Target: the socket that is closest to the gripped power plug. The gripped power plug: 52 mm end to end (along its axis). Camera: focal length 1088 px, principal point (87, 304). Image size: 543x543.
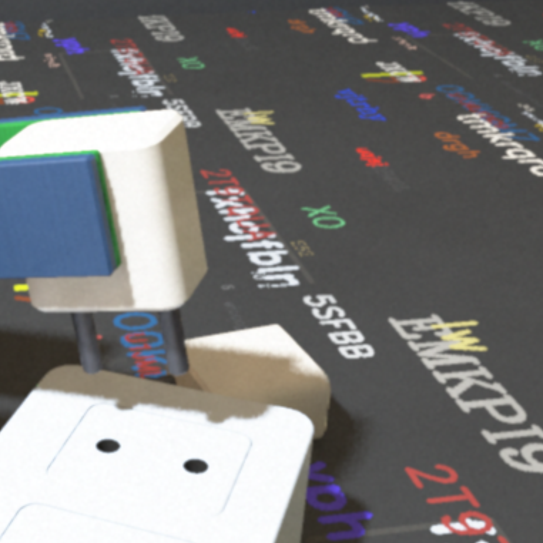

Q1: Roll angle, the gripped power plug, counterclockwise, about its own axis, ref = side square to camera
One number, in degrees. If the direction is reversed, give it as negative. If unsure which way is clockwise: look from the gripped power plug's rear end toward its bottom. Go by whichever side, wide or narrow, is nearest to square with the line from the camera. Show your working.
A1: Across its bottom, its midline runs from (84, 369) to (189, 371)
Square to the camera, that would run from (80, 381) to (191, 359)
So it's rolled about 25° clockwise
So: -25

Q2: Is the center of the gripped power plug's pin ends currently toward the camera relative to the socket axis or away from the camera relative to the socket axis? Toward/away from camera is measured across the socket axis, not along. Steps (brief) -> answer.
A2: Bottom at (135, 370), socket at (151, 455)
Gap along the axis ≈ 15.1 mm
Pushed straight in, it lands at (134, 430)
Its miss has a component of 24.5 px away from the camera
Scale that way ≈ 2.84 px/mm
Offset = 24.5 / 2.84 = 8.6 mm
So: Away

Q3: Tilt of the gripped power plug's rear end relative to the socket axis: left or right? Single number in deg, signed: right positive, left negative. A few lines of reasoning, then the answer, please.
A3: Bottom at (135, 370)
50 mm back along its center line: (89, 138)
If it were straight, that would be at (141, 140)
The difference has a component of 52.1 px left
At about 5.38 px/mm, that's 52.1 / 5.38 = 9.7 mm
Its rear end leans asin(9.7 / 50) = 11° that way, so its bottom points right
So: -11

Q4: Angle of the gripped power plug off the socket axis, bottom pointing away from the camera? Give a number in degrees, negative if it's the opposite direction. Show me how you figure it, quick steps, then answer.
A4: If it were straight, the gripped power plug would be seen about 58° from end-on
It's seen about 63° from end-on
Its rear end leans 63 - 58 = 5° away from the camera, so its bottom points toward the camera
So: -5

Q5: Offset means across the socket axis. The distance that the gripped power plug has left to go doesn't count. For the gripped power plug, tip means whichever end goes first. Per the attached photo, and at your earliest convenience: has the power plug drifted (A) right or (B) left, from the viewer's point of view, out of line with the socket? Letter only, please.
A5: B

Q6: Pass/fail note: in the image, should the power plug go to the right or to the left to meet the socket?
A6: To the right

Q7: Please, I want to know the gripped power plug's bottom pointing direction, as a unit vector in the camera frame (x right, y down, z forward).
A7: [0.19, 0.90, 0.40]

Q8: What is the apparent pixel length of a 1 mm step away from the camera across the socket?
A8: 2.9
